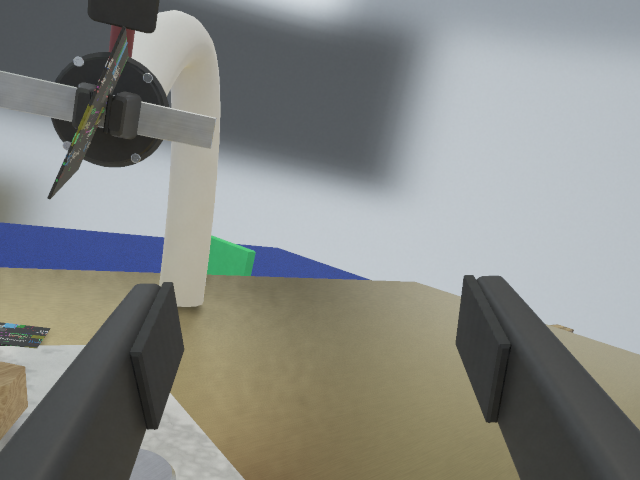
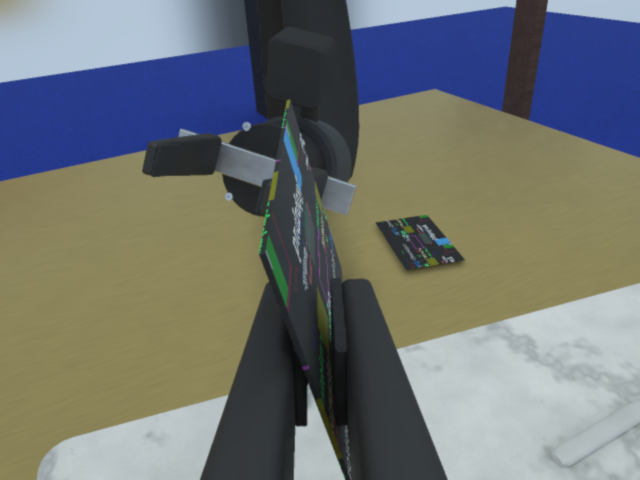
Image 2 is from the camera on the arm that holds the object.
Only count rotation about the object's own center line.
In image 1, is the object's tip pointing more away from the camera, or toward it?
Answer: Toward

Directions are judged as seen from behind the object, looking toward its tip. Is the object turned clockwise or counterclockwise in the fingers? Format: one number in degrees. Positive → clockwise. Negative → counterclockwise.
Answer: -15

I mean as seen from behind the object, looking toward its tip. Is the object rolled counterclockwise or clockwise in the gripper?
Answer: Counterclockwise

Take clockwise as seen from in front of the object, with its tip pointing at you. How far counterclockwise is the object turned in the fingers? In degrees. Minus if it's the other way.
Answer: -15

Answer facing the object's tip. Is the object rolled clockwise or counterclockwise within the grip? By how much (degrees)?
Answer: 15 degrees clockwise
